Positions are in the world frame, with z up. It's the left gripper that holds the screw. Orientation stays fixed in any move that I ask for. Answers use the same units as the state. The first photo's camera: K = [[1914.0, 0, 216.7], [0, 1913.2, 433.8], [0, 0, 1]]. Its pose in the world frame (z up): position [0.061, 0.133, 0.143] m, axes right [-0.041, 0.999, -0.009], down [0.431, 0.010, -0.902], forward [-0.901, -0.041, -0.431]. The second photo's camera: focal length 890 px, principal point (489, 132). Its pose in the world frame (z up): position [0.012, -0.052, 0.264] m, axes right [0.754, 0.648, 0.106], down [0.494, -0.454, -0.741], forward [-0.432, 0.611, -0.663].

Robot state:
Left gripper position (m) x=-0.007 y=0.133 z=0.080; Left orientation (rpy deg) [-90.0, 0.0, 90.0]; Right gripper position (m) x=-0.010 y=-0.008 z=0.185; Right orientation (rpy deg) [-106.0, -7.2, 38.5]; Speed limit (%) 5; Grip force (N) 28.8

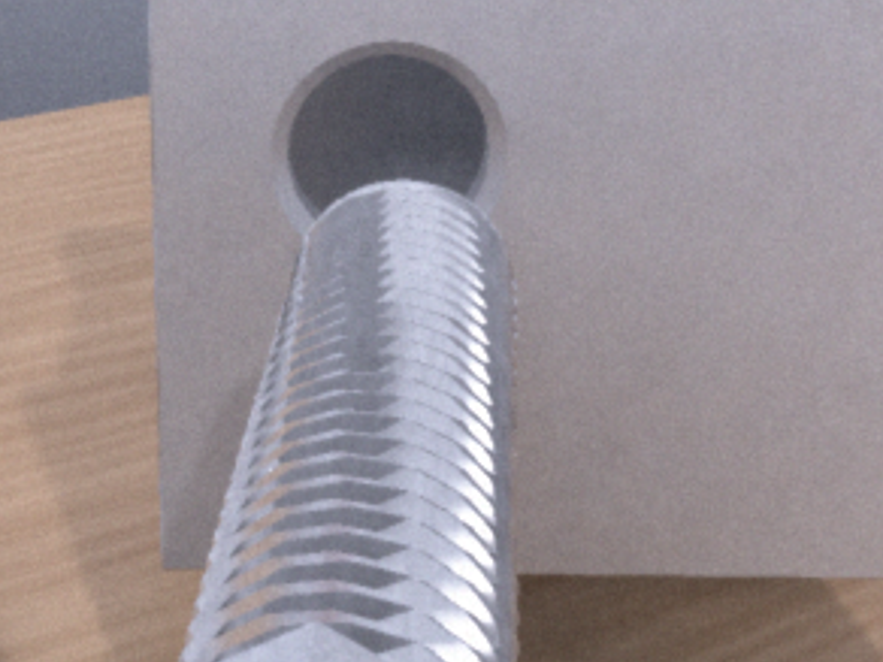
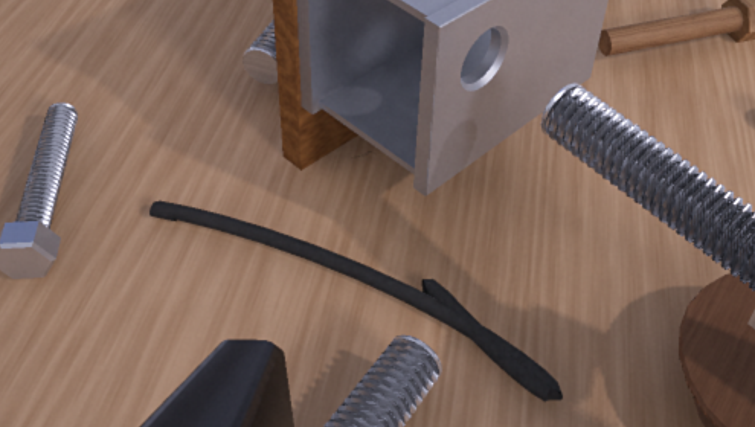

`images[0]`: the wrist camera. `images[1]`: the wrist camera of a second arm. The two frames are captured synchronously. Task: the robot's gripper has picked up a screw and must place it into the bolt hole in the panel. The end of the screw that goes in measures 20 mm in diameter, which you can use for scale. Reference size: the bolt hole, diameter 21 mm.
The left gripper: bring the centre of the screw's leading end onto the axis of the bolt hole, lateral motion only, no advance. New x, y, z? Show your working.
Now at x=-0.007 y=0.133 z=0.080
Move by x=0.000 y=0.000 z=0.001
x: -0.007 + 0.000 = -0.007
y: 0.133 + 0.000 = 0.133
z: 0.080 + 0.001 = 0.081
=> x=-0.007 y=0.133 z=0.081
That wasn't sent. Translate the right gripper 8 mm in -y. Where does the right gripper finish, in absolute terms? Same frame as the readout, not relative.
x=-0.010 y=-0.016 z=0.185
